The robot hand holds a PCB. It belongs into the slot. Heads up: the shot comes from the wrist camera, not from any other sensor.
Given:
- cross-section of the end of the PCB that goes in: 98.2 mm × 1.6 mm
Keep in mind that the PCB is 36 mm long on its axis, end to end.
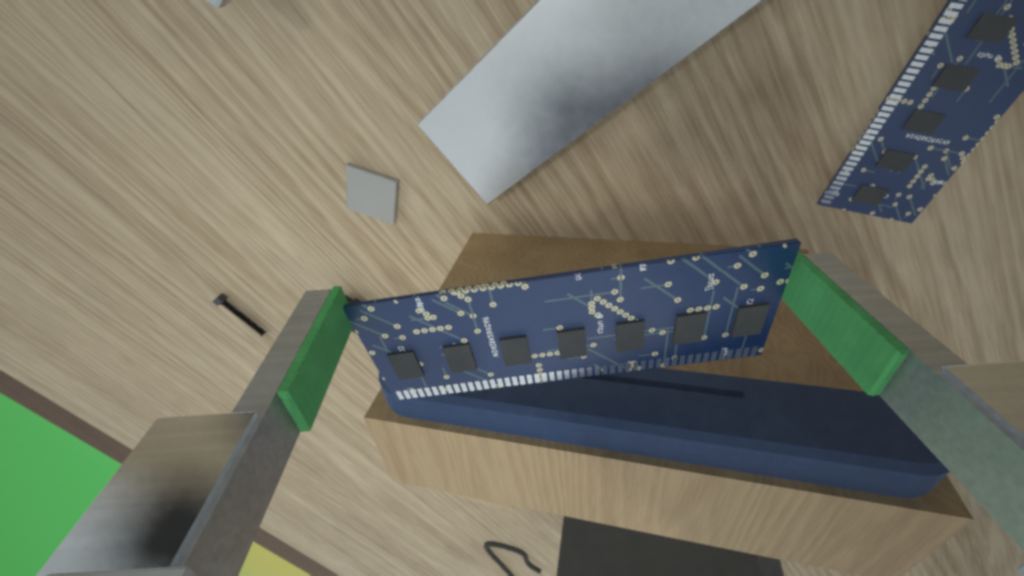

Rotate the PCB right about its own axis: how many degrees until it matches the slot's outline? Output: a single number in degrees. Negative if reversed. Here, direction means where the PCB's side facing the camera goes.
-14.5

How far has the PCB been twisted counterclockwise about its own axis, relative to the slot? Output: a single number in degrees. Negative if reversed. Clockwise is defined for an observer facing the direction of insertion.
14.5

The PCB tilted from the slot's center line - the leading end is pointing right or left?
right

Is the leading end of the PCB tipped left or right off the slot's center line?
right

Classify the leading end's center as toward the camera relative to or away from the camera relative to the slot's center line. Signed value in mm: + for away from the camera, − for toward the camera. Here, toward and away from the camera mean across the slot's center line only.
-7.5

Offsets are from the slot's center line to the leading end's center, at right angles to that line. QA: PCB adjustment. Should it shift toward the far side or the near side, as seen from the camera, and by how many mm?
Far side, 7.5 mm

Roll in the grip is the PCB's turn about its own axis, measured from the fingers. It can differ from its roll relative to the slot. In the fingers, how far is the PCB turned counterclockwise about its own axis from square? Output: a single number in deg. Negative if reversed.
0.2

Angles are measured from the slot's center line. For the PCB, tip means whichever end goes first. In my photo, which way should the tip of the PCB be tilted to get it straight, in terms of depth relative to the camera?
Toward the camera

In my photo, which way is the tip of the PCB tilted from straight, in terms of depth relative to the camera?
Away from the camera

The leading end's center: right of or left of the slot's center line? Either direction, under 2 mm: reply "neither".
right

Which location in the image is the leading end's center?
(571, 376)

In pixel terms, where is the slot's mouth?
(560, 372)

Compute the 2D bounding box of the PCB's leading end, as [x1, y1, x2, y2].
[404, 352, 750, 399]

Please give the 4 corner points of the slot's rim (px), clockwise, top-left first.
(414, 351), (736, 390), (738, 397), (411, 356)

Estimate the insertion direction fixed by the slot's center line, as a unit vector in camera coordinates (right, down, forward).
[0.08, 0.80, 0.60]

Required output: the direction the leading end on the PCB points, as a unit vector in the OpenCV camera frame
[0.16, 0.75, 0.65]

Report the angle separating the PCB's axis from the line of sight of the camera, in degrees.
36.8

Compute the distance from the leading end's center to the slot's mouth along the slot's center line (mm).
6.9

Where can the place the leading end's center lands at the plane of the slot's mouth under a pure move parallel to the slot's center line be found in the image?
(570, 393)

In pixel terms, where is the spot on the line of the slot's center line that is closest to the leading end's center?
(561, 355)

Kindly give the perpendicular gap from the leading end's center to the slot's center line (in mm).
8.1
